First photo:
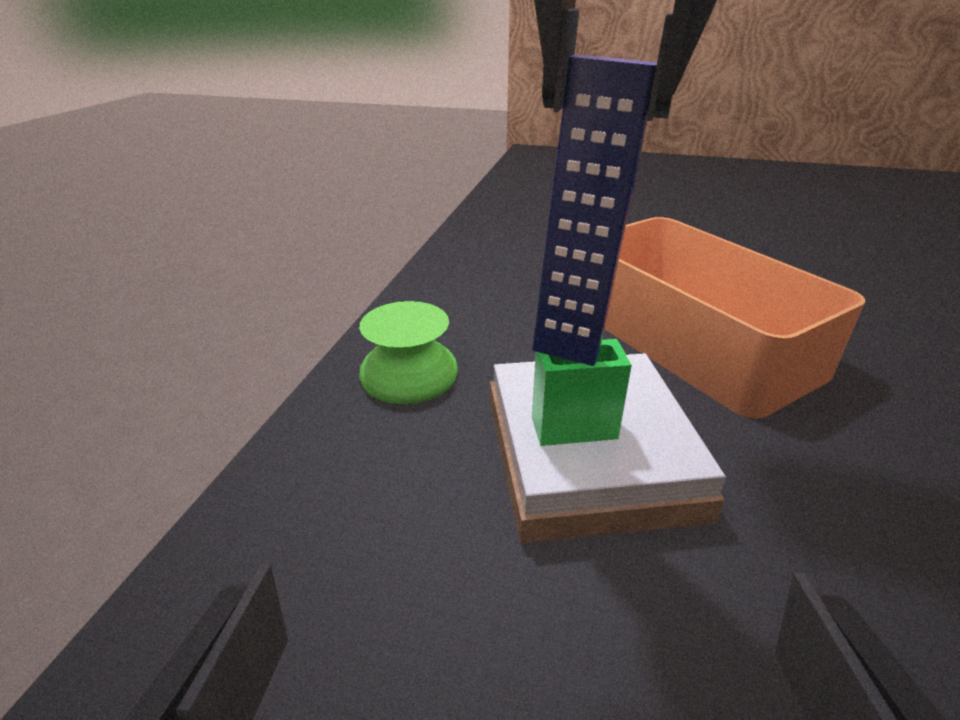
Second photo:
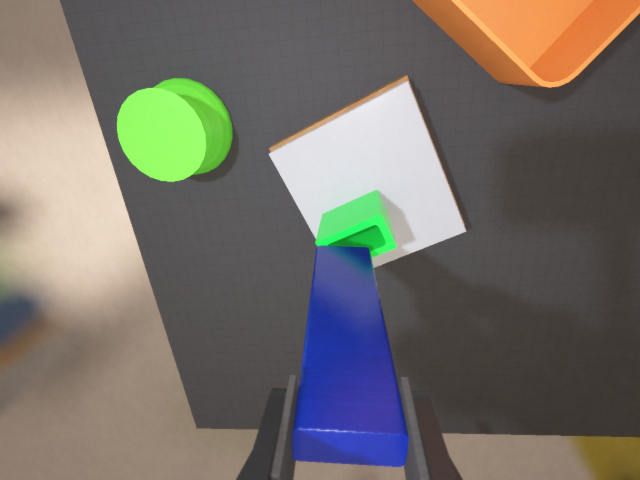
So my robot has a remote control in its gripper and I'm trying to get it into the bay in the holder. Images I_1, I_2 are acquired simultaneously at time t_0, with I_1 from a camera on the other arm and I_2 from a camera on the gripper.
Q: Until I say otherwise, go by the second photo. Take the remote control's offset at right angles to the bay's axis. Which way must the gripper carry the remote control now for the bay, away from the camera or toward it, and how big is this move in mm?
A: Toward the camera, 6 mm.

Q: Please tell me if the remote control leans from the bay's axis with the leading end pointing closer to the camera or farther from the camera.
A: farther

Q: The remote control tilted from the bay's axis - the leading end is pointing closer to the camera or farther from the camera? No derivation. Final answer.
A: farther

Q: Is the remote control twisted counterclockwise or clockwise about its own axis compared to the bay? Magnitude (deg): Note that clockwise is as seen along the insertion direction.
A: clockwise, 29°

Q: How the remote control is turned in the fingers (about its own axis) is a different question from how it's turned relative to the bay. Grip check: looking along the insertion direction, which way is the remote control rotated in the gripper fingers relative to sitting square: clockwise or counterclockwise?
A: Clockwise

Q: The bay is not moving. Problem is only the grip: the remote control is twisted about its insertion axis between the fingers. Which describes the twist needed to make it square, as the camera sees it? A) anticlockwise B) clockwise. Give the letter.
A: A

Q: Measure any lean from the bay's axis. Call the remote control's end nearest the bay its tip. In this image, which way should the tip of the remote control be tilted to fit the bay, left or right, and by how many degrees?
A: Right, 3 degrees

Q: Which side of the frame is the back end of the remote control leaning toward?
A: Right
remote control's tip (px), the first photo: (565, 352)
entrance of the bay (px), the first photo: (582, 354)
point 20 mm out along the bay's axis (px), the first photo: (586, 319)
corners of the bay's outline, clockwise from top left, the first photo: (546, 348), (611, 344), (620, 360), (552, 365)
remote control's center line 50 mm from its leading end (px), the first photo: (581, 256)
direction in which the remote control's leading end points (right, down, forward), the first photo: [-0.06, 0.84, 0.55]
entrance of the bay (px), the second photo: (355, 245)
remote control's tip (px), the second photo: (342, 255)
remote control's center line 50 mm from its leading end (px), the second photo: (344, 300)
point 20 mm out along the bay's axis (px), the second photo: (355, 260)
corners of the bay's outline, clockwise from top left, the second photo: (324, 245), (377, 223), (387, 244), (335, 265)
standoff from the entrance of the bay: 3 mm
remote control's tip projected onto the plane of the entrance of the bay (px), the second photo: (342, 253)
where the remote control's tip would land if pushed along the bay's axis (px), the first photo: (564, 357)
